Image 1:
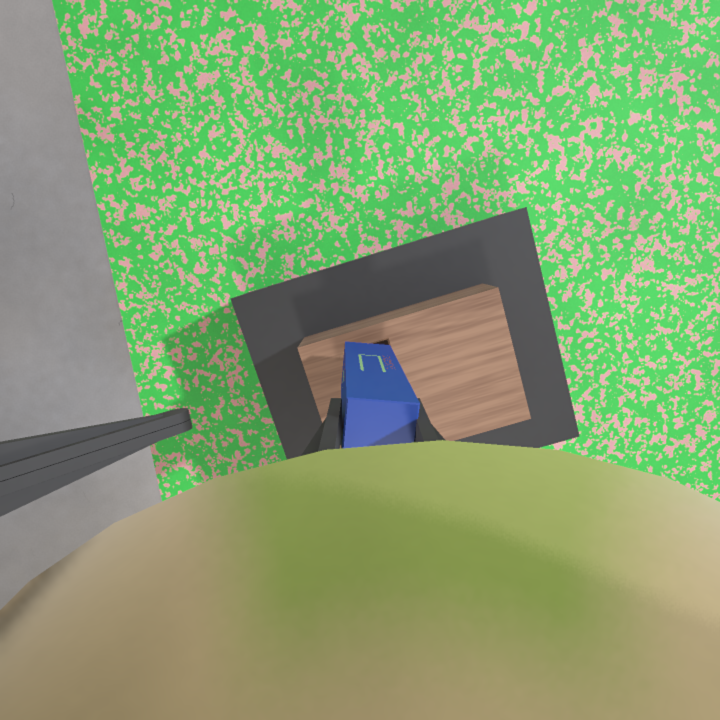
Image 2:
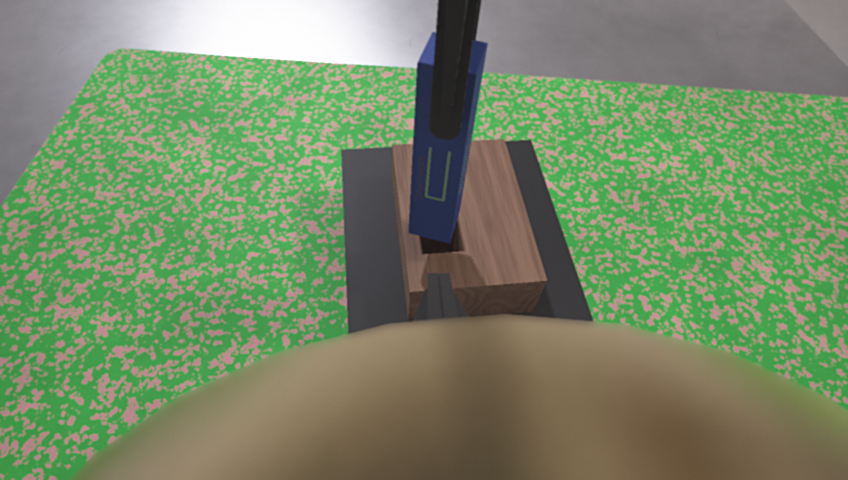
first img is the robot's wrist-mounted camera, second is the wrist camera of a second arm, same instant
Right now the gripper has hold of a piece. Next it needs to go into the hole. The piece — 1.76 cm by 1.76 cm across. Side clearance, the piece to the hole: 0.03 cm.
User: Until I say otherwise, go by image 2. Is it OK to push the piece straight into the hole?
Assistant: No. Twist the piece 22 deg anticlockwise, as seen from its tail end. Shift the piece 3.2 mm to the right and 2.8 mm further from the camera. Then slide it straight in.
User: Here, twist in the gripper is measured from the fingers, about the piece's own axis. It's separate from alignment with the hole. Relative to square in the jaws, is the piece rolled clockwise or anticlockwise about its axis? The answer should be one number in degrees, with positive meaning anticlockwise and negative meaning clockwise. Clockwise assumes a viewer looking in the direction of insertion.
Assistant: -5
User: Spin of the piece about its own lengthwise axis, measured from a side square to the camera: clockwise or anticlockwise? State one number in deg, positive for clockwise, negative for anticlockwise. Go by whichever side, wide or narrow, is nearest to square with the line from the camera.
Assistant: +10
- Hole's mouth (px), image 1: (372, 366)
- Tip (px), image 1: (365, 365)
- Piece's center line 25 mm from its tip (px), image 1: (368, 380)
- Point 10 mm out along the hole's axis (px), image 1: (373, 371)
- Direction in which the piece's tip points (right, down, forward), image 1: [-0.03, -0.20, 0.98]
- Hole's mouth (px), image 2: (440, 235)
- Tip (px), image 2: (434, 222)
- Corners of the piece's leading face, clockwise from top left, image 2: (419, 203), (459, 212), (449, 244), (408, 233)
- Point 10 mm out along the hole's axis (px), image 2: (442, 220)
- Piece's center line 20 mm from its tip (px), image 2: (438, 190)
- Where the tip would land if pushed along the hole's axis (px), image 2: (432, 239)
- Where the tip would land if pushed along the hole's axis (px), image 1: (365, 359)
